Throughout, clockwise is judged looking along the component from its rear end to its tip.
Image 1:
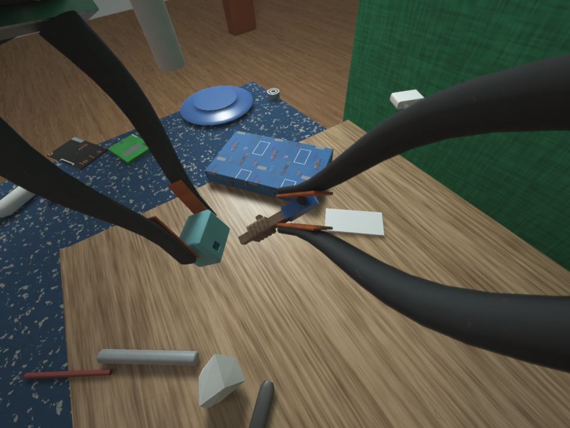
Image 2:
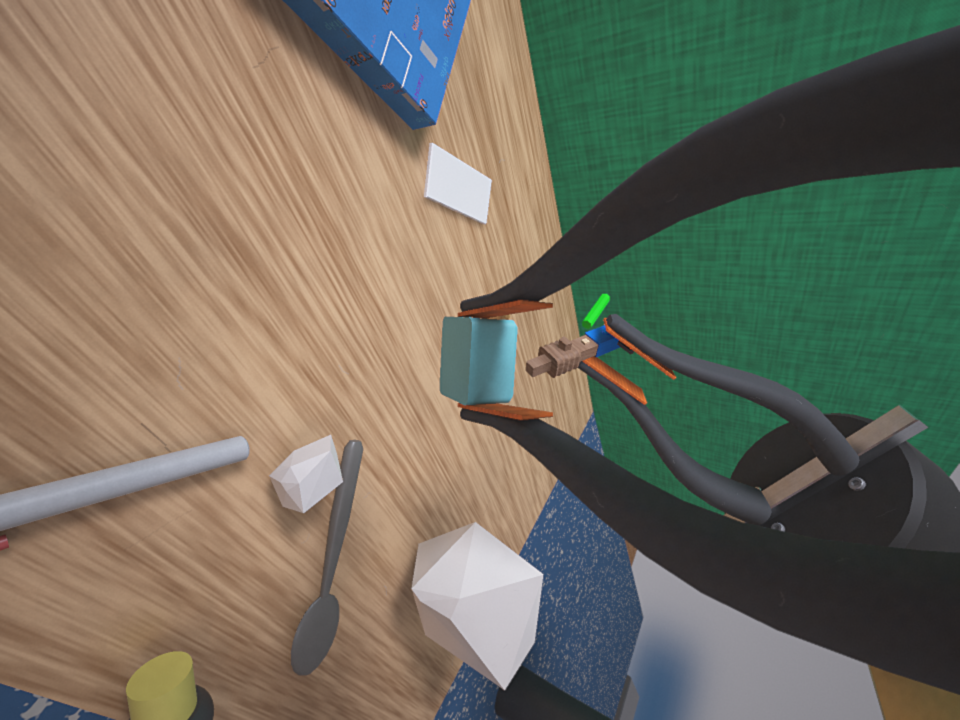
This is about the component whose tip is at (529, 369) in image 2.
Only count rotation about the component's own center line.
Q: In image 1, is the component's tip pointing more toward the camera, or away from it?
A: Away
